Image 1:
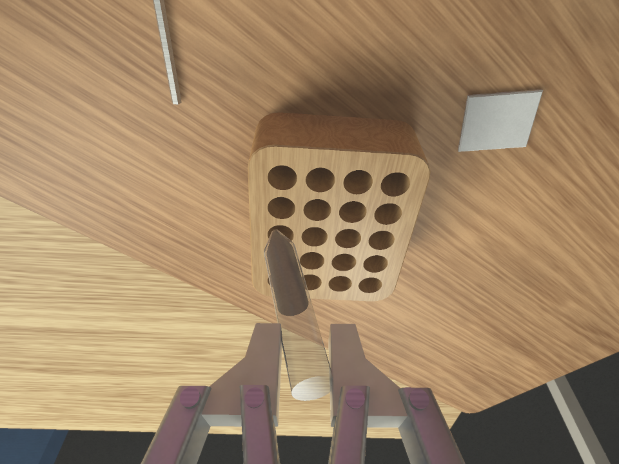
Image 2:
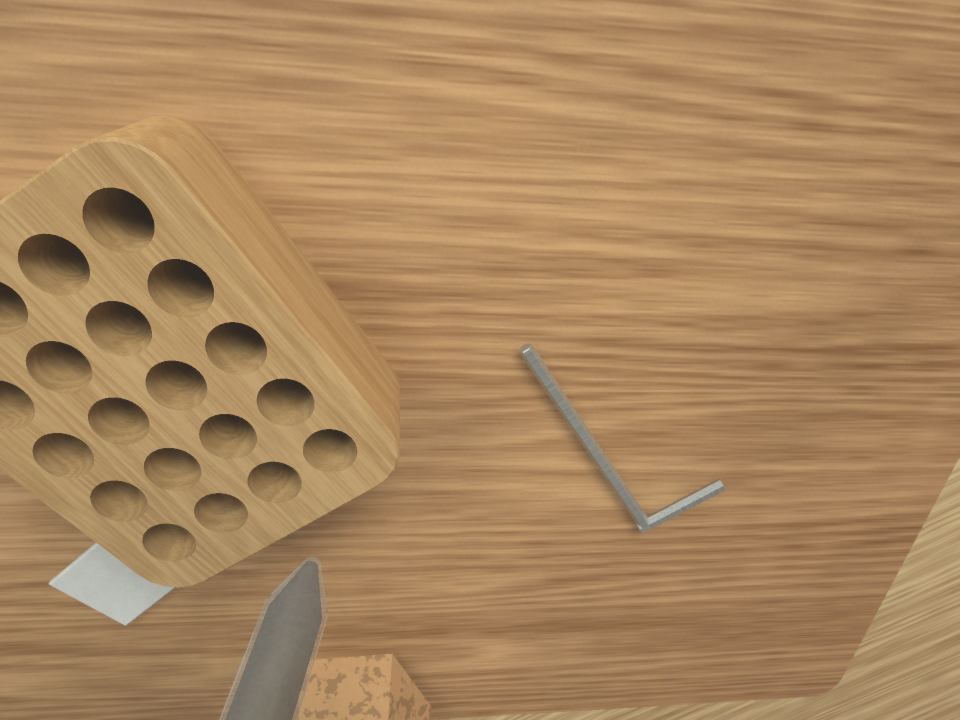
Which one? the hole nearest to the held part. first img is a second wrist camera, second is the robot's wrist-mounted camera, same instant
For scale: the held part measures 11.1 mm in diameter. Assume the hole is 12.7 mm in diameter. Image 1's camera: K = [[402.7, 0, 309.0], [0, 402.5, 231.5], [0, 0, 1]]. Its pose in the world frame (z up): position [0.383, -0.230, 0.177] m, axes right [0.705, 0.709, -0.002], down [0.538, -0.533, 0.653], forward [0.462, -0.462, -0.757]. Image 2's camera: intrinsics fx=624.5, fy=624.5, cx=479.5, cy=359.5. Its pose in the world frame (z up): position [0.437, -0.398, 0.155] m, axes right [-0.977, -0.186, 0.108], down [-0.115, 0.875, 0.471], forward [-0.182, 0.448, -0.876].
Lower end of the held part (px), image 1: [275, 232]
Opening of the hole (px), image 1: [282, 178]
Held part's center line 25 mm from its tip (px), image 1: [287, 282]
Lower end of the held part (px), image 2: [312, 561]
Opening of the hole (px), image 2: [330, 451]
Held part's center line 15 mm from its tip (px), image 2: [287, 636]
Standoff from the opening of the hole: 35.4 mm
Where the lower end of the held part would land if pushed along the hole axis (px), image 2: [331, 449]
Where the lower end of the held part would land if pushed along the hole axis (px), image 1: [280, 178]
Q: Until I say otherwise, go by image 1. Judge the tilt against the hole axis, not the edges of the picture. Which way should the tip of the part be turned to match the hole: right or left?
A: Right
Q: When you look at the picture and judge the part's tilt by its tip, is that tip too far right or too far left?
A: The tip is too far left.
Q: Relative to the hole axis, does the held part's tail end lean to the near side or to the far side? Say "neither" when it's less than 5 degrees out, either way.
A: neither
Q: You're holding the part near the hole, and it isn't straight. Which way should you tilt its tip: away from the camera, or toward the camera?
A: toward
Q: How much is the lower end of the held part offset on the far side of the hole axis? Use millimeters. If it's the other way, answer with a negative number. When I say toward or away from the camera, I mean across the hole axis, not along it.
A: 0.3
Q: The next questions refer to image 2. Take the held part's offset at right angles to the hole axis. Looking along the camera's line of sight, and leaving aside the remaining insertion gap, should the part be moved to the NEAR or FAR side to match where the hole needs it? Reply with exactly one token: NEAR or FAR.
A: FAR
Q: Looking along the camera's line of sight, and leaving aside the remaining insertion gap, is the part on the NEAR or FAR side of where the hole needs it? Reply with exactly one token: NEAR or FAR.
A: NEAR
